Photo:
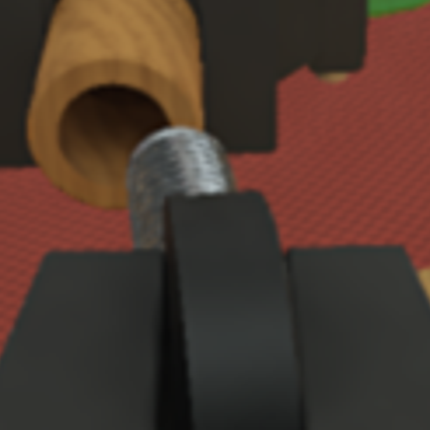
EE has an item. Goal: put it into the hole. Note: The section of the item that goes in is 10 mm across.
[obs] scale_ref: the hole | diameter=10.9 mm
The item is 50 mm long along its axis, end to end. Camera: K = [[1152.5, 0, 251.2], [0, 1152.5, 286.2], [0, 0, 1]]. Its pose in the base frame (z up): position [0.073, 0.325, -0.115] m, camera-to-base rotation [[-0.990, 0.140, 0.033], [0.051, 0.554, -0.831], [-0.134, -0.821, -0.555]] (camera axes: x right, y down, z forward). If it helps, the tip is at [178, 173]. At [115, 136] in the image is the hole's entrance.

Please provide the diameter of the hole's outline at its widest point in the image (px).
116 px
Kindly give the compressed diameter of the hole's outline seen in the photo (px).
103 px
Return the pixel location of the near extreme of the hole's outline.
[117, 83]
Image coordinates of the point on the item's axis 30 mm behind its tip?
[215, 373]
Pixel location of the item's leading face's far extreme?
[175, 218]
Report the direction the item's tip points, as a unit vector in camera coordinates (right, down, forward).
[-0.14, -0.56, 0.82]
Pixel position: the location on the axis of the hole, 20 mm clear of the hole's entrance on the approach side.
[104, 249]
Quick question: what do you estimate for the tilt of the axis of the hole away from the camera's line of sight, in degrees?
27 degrees
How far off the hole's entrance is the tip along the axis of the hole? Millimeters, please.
3.7 mm
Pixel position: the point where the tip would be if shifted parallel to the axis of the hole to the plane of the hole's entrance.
[178, 155]
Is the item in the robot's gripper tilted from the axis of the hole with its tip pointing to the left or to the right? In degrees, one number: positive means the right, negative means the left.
-5
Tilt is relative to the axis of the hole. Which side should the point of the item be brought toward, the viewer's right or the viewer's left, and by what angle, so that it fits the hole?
The viewer's right, 5°
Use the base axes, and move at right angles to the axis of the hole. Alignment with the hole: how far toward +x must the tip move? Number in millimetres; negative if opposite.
5.5
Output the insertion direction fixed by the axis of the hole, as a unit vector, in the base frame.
[0.00, -1.00, 0.01]
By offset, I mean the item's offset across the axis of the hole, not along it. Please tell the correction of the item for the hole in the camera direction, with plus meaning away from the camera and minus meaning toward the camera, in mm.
-1.6 mm
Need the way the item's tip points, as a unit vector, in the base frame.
[0.09, -1.00, 0.02]
